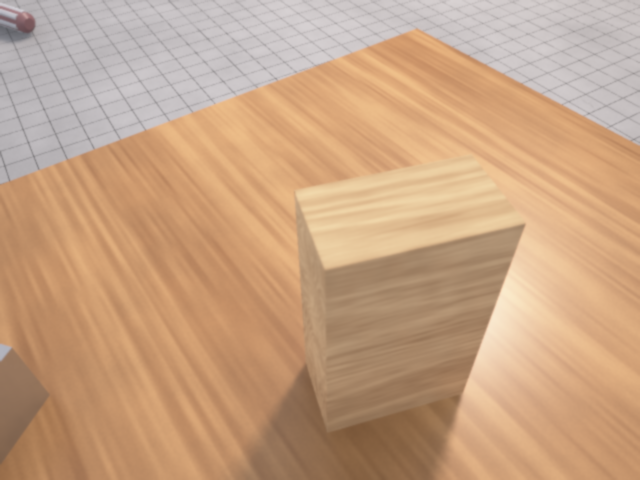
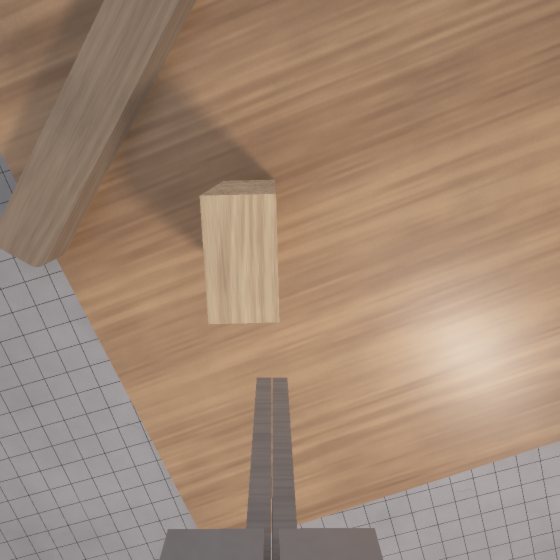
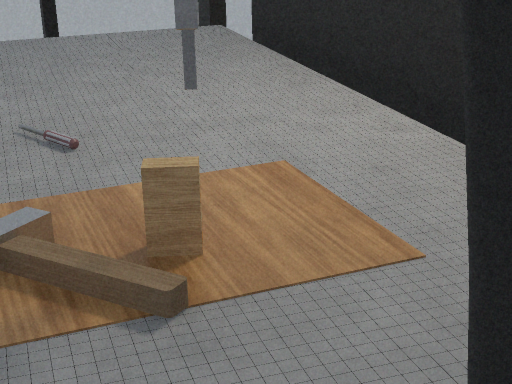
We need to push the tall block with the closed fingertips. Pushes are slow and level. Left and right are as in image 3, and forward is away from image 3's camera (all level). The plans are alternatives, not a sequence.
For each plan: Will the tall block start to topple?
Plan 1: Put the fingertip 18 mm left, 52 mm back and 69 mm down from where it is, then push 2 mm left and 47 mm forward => Yes.
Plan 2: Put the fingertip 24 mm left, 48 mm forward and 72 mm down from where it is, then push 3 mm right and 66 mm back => Yes.
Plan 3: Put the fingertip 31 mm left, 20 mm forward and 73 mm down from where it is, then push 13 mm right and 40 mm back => Yes.
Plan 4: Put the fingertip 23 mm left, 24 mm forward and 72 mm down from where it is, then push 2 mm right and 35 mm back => Yes.
